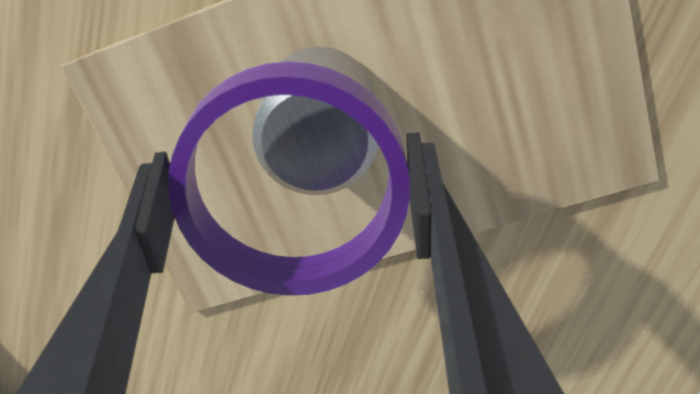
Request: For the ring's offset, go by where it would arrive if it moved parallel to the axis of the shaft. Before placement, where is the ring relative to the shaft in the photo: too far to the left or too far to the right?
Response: It's too far to the left.
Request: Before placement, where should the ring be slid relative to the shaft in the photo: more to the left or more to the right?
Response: It should be slid more to the right.
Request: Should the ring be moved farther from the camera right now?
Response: No
